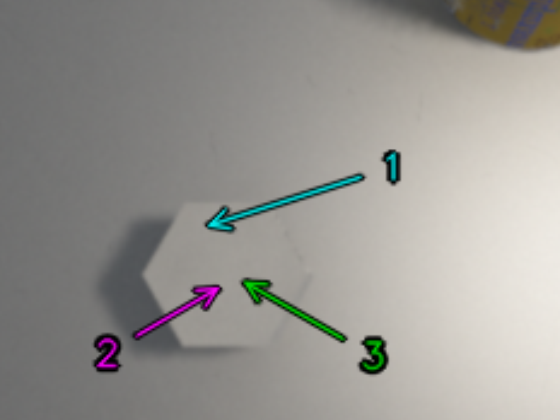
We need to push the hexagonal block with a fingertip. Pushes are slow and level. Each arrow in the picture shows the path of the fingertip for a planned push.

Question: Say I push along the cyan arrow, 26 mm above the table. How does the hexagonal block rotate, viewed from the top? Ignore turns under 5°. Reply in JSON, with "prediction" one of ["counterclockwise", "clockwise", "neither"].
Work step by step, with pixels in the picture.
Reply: The push goes from [361, 177] to [209, 225].
In the picture, it goes mostly left.
The center of mass is at [233, 276].
The push's line passes above the center of mass.
Pushing left, above the center of mass, turns it counterclockwise.
Answer: {"prediction": "counterclockwise"}
